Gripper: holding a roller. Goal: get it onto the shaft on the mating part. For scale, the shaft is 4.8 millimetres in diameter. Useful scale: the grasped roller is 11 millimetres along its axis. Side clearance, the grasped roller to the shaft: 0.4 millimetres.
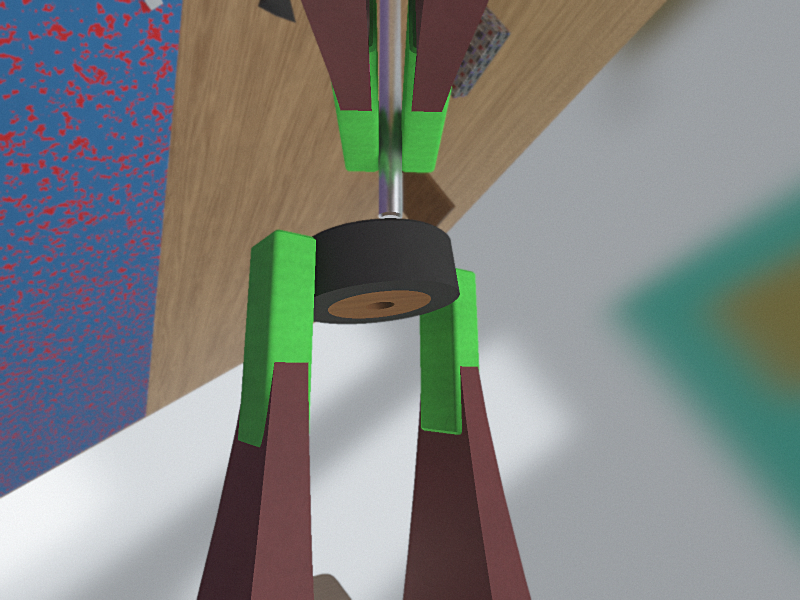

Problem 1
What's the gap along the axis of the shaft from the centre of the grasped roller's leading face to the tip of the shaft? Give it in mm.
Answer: 7 mm
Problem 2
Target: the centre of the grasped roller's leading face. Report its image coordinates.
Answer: (373, 251)
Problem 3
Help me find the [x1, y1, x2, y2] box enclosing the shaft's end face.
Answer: [380, 215, 400, 222]
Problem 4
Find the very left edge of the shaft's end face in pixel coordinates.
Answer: (380, 218)
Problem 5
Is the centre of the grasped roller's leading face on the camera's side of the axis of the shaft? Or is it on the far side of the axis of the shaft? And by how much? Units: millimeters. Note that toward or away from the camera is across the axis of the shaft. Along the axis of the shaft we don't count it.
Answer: 0 mm
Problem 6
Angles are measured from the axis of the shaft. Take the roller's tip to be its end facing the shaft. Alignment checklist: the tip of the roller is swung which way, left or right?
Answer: left
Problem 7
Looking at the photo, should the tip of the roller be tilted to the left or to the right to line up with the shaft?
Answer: To the right.
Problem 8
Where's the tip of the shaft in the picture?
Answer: (390, 218)
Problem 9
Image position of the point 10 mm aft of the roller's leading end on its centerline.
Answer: (379, 300)
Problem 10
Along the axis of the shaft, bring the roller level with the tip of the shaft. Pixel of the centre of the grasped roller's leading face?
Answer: (373, 218)
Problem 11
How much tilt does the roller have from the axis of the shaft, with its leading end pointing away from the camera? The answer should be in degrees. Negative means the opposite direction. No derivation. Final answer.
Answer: 4
